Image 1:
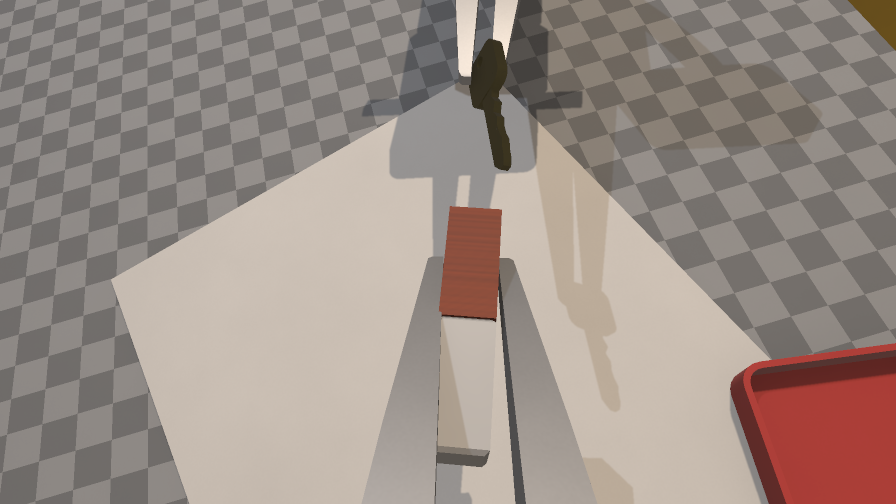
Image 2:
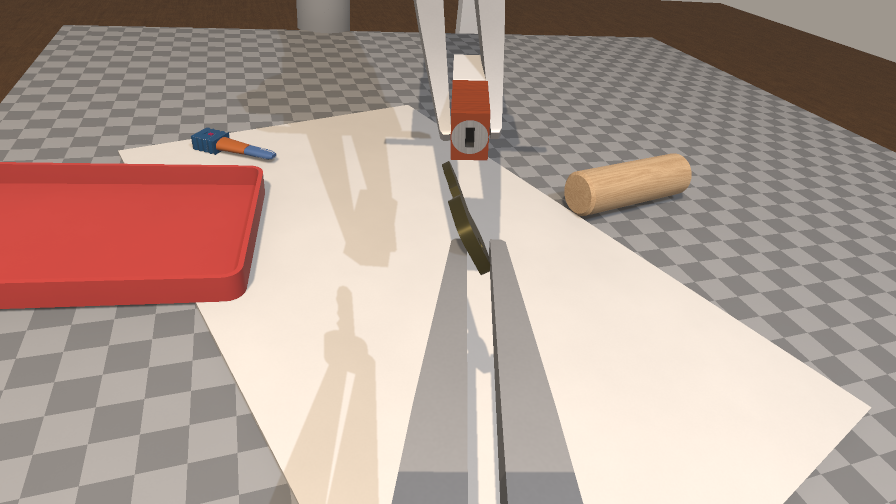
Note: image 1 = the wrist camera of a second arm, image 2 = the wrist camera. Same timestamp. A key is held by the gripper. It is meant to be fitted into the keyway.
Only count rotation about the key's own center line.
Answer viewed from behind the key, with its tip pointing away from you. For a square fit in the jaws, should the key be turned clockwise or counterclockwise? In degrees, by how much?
clockwise, 24°
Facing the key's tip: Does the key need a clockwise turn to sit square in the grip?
no
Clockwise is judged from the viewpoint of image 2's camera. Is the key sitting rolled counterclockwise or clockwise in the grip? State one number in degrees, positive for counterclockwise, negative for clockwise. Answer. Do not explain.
+24
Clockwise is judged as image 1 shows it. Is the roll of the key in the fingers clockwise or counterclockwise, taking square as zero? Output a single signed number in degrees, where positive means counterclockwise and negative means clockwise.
-24
